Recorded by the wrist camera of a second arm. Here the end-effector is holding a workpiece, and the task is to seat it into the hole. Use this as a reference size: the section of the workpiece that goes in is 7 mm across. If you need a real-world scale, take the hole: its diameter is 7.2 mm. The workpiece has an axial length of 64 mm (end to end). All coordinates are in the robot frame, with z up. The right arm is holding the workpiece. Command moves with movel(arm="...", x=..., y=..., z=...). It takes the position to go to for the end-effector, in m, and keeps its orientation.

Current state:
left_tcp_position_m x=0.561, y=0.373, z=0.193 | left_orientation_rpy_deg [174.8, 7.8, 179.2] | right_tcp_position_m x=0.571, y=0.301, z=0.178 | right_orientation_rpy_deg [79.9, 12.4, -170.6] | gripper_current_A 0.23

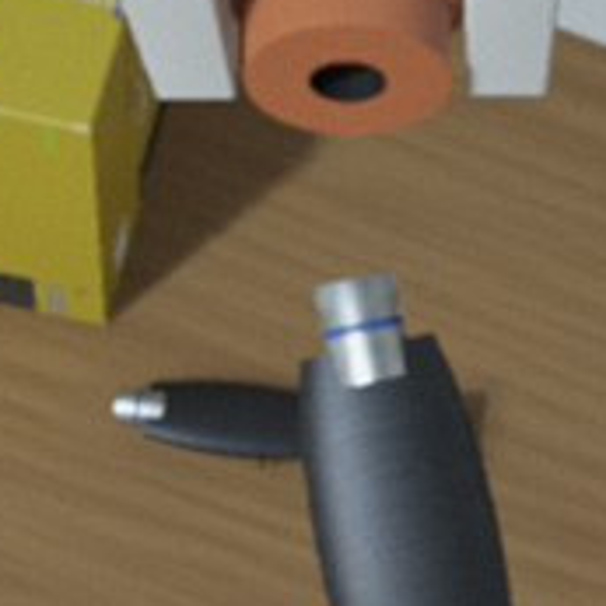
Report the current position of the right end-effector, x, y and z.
x=0.571, y=0.301, z=0.178
